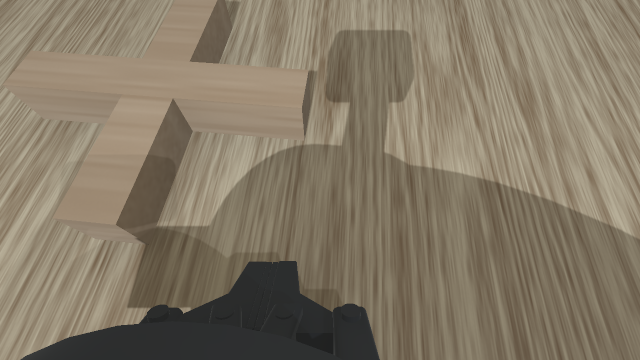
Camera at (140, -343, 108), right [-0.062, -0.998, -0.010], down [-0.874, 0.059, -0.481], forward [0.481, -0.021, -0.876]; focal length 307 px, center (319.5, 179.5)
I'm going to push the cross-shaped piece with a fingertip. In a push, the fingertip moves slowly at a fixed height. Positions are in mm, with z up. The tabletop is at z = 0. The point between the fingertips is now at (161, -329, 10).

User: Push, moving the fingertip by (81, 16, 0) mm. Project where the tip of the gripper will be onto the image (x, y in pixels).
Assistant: (238, 88)

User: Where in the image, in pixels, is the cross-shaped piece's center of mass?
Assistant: (168, 95)

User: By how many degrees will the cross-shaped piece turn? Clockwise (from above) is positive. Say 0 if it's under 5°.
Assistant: -15

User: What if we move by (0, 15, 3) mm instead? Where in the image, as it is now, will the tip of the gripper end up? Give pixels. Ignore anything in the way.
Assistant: (223, 274)
